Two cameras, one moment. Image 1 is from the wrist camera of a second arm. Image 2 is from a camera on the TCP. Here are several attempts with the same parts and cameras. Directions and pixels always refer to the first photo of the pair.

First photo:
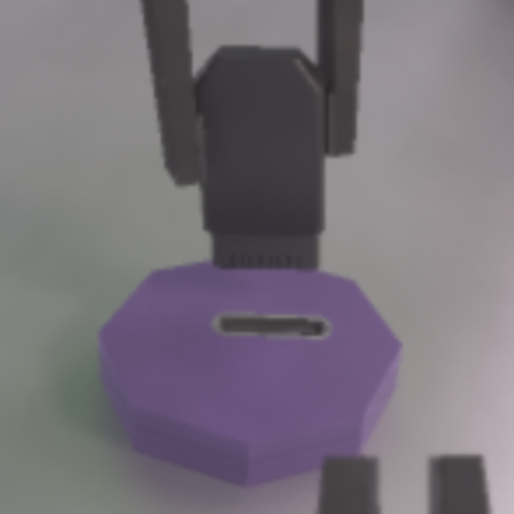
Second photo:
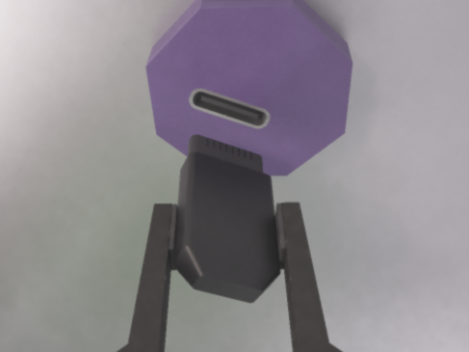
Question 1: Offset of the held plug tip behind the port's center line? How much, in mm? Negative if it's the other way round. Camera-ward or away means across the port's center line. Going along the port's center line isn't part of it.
+7
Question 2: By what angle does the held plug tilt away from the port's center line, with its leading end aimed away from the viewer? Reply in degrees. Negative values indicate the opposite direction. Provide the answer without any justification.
-2.2
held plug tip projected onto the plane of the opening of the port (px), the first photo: [264, 306]
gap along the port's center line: 12 mm

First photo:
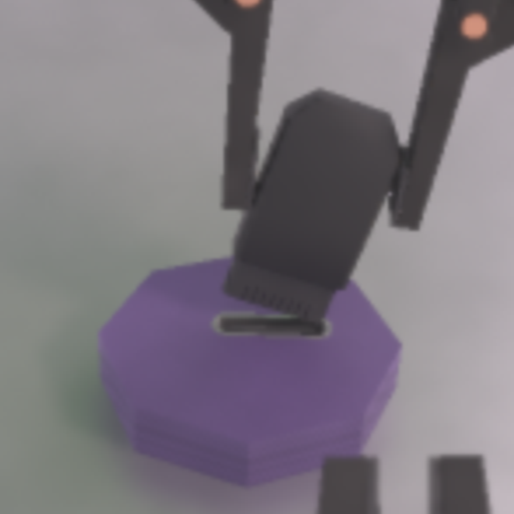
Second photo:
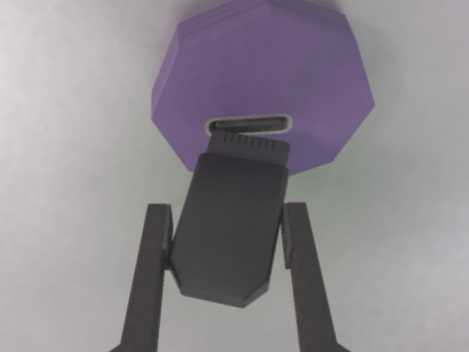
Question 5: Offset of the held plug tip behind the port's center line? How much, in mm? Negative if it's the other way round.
+2
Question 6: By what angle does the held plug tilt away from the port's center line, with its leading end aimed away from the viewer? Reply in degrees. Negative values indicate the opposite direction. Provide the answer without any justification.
-8.7
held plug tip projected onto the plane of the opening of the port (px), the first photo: [271, 319]
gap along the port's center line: 4 mm

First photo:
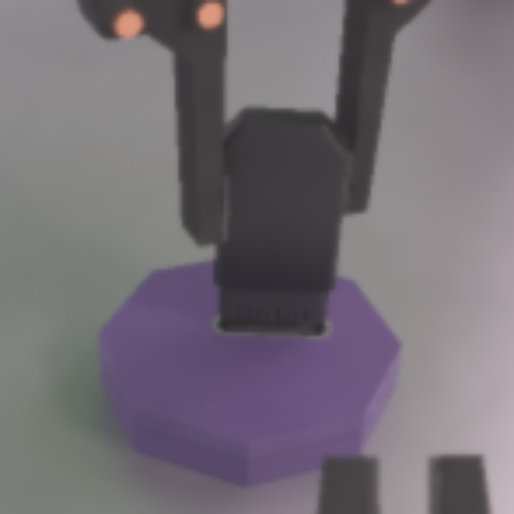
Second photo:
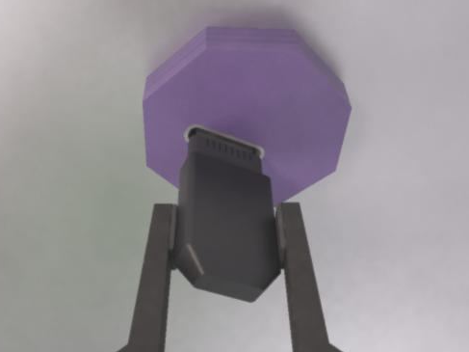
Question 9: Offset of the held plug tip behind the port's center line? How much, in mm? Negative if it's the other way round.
0
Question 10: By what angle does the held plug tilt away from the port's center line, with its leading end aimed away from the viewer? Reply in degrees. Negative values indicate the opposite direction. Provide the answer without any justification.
0.0
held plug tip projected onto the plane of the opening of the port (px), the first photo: [271, 325]
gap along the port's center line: 3 mm
